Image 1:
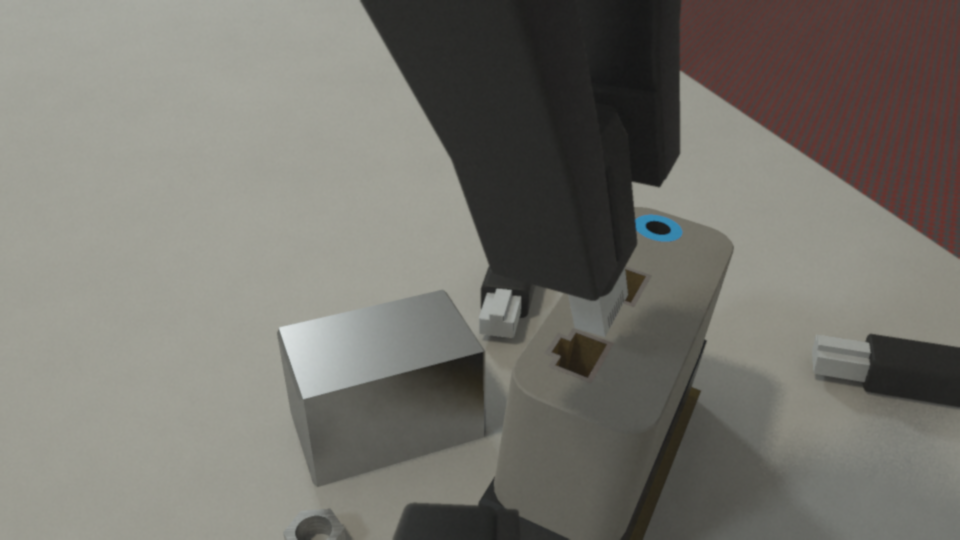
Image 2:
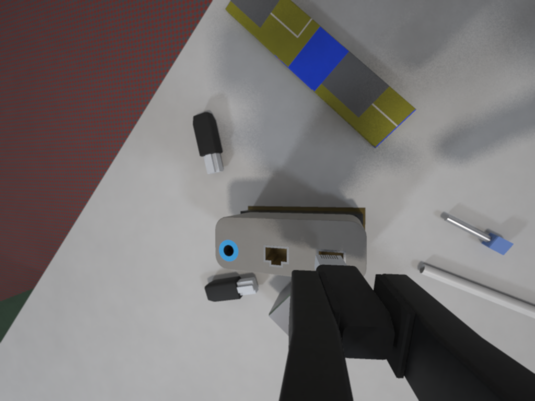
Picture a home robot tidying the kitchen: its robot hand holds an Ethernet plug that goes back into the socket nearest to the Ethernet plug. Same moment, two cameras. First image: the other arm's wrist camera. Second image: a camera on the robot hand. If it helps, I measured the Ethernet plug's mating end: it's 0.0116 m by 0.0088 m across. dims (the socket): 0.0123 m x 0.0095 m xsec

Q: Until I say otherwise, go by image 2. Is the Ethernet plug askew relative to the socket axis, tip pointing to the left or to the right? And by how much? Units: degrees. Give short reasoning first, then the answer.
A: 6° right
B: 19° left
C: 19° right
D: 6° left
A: Tip at [327, 261]
30 mm back along its center line: [347, 302]
If it were straight, that would be at [320, 285]
The difference has a component of 30.5 px to the right
At about 3.14 px/mm, that's 30.5 / 3.14 = 9.7 mm
Its tail end leans asin(9.7 / 30) = 19° that way, so its tip points to the left
=> B
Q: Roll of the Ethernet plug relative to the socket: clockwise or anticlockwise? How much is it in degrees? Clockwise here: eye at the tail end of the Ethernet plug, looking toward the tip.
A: clockwise, 4°
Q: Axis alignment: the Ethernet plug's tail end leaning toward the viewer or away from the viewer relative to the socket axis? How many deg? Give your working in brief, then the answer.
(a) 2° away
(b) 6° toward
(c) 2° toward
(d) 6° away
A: Tip at [327, 261]
30 mm back along its center line: [347, 302]
If it were straight, that would be at [320, 285]
The difference has a component of 9.1 px away from the viewer
At about 2.83 px/mm, that's 9.1 / 2.83 = 3.2 mm
Its tail end leans asin(3.2 / 30) = 6° that way, so its tip points toward the viewer
=> d
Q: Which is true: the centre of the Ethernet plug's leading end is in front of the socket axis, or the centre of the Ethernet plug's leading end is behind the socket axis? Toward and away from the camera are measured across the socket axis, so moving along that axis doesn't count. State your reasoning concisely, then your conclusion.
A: Image 2: tip at [327, 261], socket at [330, 259]
Image 1: tip at [601, 312], socket at [581, 354]
Let g be the gap along the axis, d the offset away from image 2's camera, and s the offset to the right in image 2
s ≈ -1.3 mm
In image 2 it looks 1.5 mm out along the axis: 0.27 g + 0.96 d + 0.02 s = 1.5
In image 1 it looks 9.3 mm out along the axis: 0.76 g + 0.28 d - 0.59 s = 9.3
Solving: g = 11.9 mm, d = -1.7 mm
=> in front
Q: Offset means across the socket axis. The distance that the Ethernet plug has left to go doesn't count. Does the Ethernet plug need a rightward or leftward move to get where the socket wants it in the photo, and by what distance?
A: Rightward, 1.3 mm
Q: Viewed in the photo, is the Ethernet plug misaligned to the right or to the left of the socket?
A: Left
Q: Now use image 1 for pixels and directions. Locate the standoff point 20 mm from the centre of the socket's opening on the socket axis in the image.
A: [598, 279]
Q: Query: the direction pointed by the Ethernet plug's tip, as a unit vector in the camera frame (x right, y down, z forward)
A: [0.20, 0.68, 0.71]
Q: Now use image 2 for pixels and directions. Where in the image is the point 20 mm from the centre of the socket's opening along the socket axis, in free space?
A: [327, 271]
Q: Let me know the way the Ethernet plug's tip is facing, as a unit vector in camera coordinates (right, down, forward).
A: [0.02, -0.21, 0.98]
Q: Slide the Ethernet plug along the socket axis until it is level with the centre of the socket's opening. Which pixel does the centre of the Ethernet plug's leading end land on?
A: [329, 255]
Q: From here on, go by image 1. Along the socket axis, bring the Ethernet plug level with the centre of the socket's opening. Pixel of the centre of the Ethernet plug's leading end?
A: [591, 355]
